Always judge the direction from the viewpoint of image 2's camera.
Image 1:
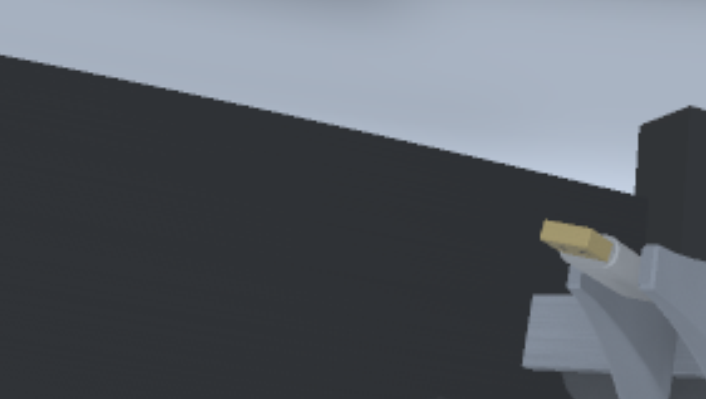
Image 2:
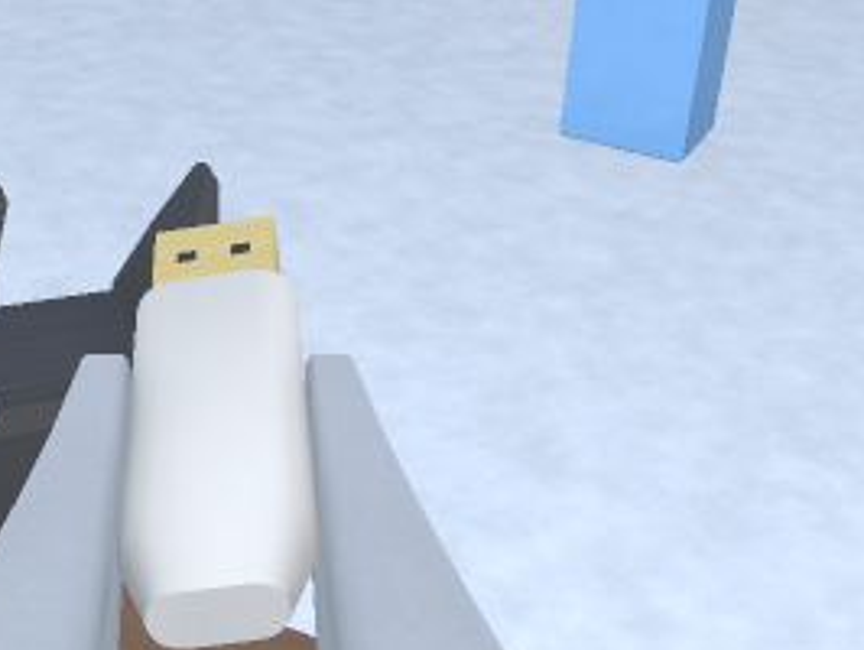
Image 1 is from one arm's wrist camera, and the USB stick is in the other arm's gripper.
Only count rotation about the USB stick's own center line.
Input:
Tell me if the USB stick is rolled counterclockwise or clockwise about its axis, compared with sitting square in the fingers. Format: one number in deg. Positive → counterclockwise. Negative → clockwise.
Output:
10

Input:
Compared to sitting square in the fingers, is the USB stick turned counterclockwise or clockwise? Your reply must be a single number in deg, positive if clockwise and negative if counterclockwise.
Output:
-10
